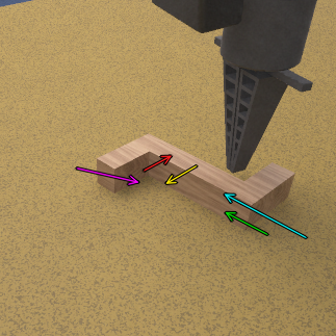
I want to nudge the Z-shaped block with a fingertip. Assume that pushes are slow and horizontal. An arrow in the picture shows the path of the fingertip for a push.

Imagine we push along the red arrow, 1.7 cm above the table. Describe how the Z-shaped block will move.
It slides, and turns clockwise by about 20° (seen from above).
